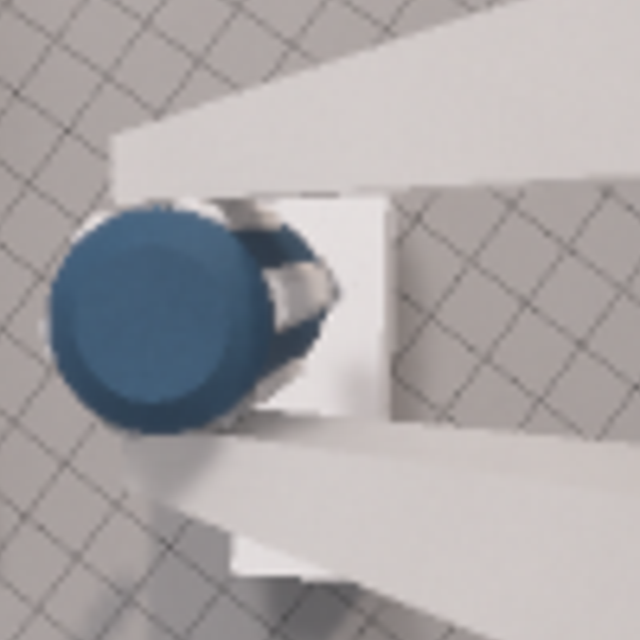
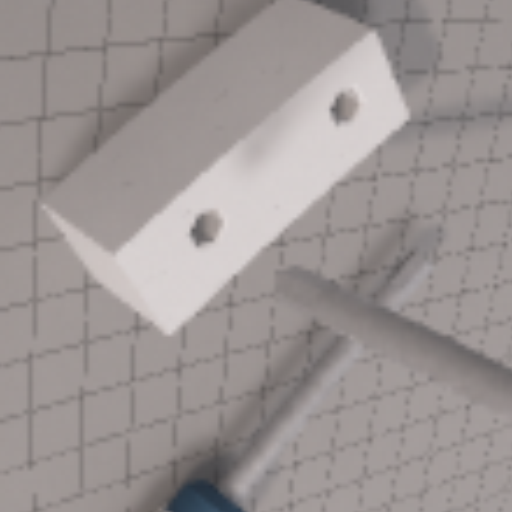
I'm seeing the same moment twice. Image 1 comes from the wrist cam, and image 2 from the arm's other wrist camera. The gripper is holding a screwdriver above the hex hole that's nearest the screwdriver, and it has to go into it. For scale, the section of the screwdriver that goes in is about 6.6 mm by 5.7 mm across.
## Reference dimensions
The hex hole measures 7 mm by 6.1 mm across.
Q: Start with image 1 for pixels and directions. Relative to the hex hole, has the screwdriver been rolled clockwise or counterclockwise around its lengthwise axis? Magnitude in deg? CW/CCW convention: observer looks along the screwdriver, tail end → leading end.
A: Hard to tell from this view: probably between 7° clockwise and 29° counterclockwise. A closer look or another angle would help.
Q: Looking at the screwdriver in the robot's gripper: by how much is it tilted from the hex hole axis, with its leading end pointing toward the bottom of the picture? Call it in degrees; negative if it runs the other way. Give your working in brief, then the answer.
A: Leading end at (312, 277)
50 mm back along its center line: (265, 290)
If it were straight, that would be at (267, 248)
The difference has a component of 42.3 px toward the bottom of the picture
At about 8.71 px/mm, that's 42.3 / 8.71 = 4.9 mm
Its tail end leans asin(4.9 / 50) = 6° that way, so its leading end points toward the top of the picture
Final answer: -6
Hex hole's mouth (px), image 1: (319, 294)
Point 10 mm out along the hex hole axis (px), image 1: (312, 290)
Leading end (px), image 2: (286, 282)
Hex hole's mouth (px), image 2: (209, 228)
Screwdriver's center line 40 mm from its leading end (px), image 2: (476, 376)
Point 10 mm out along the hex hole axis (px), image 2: (242, 250)
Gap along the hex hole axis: 24.5 mm
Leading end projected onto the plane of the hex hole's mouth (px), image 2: (201, 227)
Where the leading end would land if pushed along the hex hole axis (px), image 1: (328, 288)
